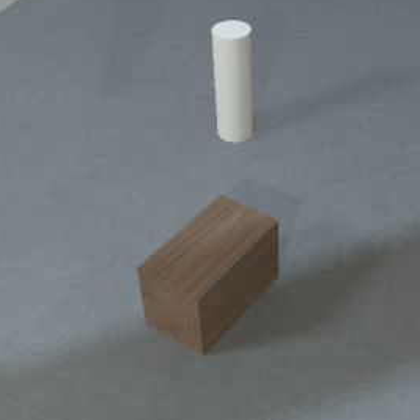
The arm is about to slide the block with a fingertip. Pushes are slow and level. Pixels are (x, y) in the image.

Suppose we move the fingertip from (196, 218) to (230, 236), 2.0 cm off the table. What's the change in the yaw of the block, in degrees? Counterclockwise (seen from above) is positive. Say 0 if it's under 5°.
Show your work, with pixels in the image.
In the image, it goes mostly right.
The center of mass is at (212, 272).
The push's line passes above the center of mass.
Pushing right, above the center of mass, turns it clockwise.
Answer: -22
